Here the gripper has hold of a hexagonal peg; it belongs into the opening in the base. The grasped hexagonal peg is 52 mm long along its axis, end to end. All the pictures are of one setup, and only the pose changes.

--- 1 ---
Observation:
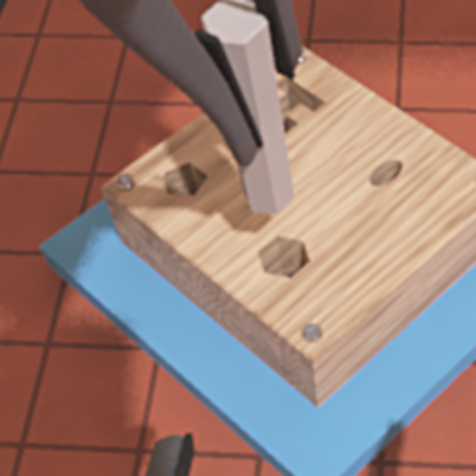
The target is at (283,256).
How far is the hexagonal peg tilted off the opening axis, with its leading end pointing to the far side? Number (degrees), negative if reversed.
5

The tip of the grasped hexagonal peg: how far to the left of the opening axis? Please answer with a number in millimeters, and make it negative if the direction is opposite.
2

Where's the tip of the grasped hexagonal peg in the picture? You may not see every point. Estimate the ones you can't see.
(269,195)

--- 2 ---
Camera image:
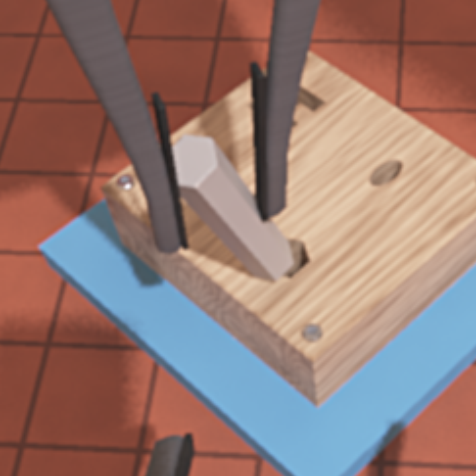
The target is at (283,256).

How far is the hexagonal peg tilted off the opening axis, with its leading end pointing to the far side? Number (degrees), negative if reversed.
13

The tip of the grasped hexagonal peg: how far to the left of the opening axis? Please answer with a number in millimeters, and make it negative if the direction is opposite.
3

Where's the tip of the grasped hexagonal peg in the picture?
(272,260)

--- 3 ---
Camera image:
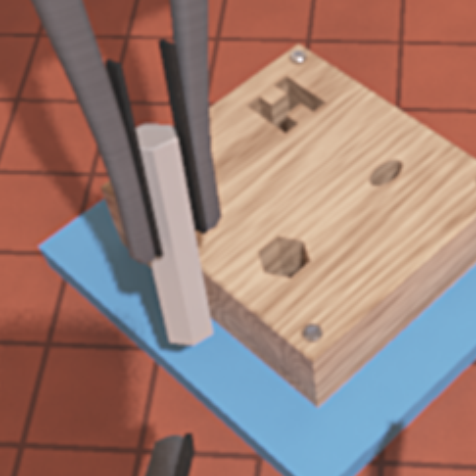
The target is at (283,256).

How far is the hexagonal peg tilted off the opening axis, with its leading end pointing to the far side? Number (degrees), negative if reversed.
-18

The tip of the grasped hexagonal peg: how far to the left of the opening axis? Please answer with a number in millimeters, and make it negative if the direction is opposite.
28

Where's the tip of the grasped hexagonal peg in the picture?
(190,331)

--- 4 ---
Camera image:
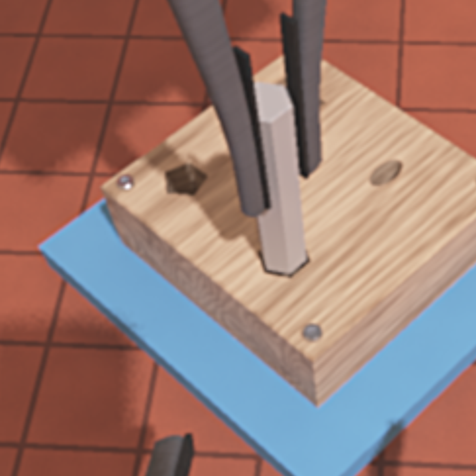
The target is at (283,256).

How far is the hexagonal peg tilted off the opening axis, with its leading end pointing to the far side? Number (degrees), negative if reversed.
0

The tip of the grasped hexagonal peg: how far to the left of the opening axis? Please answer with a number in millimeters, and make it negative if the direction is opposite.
0

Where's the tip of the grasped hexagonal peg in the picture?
(283,256)

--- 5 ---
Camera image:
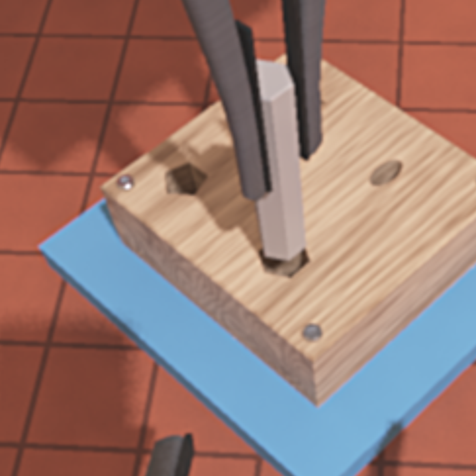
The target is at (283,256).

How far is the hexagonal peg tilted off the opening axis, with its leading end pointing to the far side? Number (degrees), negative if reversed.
0

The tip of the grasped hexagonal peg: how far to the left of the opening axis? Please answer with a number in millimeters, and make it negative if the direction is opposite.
0

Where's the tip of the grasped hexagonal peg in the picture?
(283,242)

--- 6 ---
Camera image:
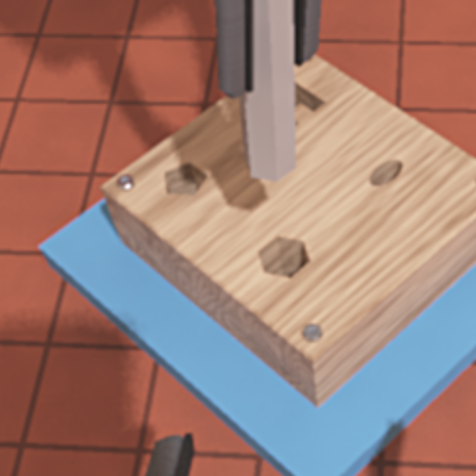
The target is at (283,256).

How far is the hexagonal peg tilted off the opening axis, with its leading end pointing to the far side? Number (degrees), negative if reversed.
-1

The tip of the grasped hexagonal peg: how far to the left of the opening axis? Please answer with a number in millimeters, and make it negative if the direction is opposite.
0

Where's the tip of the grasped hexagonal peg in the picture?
(270,164)

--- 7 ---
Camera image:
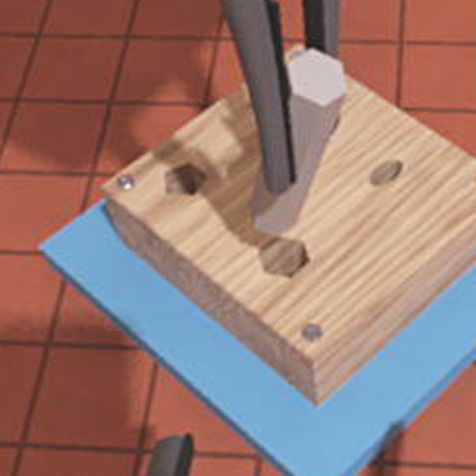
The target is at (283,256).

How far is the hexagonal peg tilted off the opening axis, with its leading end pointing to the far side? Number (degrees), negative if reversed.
13

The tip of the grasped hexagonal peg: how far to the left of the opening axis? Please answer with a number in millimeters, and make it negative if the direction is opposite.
1

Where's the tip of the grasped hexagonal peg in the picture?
(272,215)

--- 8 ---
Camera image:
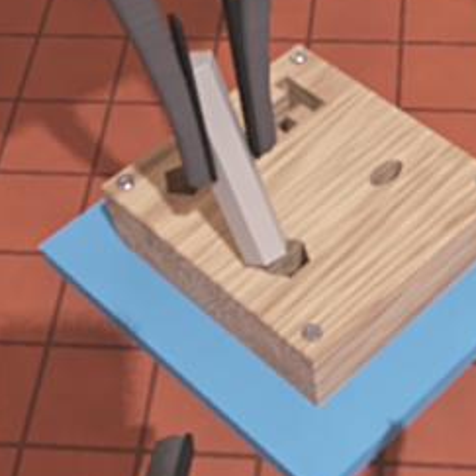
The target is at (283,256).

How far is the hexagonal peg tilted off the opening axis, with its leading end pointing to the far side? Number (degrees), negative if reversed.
-18

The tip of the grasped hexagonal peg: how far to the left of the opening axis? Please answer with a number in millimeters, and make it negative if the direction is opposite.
4

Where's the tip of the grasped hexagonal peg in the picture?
(266,252)
